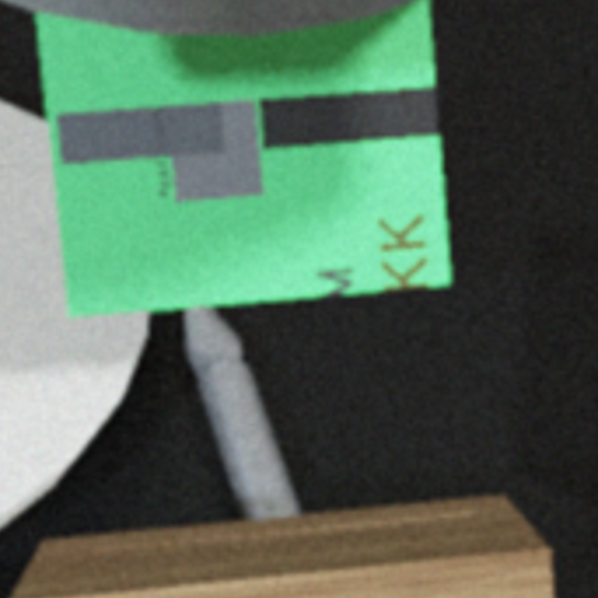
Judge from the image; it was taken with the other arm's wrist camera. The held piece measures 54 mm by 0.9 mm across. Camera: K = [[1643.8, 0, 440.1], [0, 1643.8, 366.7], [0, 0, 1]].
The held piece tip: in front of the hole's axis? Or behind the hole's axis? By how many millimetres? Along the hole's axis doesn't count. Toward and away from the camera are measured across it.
Hard to tell from this view: probably between 4 mm in front and 7 mm behind. A closer look or another angle would help.
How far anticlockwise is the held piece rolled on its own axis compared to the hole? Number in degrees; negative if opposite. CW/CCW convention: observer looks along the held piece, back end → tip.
0.0
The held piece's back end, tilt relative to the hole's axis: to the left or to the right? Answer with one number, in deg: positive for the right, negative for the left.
-0.2
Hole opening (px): x=284, y=532
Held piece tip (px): x=261, y=300
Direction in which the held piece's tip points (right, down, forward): [0.08, 0.99, 0.12]
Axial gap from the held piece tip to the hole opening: 34 mm
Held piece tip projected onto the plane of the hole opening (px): x=282, y=532
